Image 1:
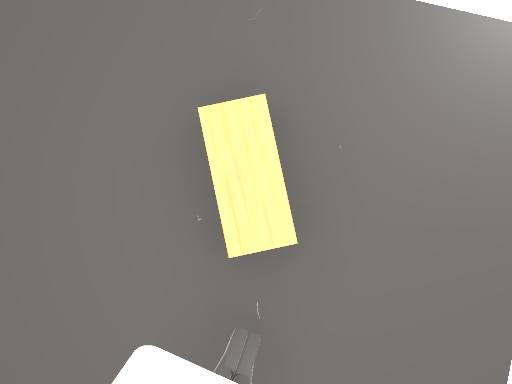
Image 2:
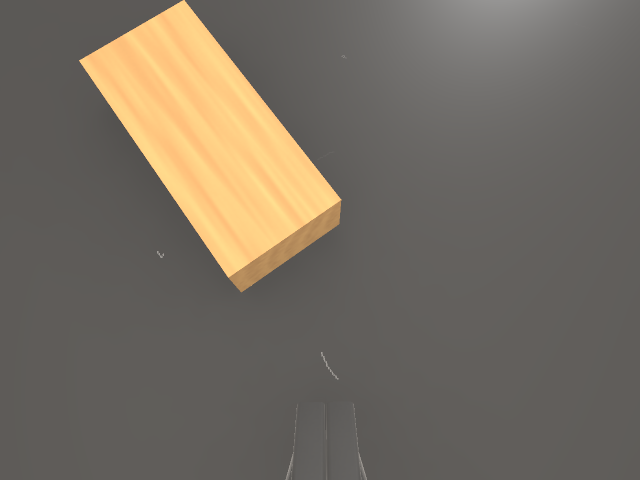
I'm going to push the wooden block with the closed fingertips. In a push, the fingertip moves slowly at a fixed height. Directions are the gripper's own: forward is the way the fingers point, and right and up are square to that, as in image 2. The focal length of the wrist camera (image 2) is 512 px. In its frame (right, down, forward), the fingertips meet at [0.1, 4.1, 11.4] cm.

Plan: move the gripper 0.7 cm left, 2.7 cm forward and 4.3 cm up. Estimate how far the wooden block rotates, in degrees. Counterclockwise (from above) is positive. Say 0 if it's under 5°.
9

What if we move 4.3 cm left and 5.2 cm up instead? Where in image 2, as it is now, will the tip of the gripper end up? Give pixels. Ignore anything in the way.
[103, 197]

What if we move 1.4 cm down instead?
[324, 477]
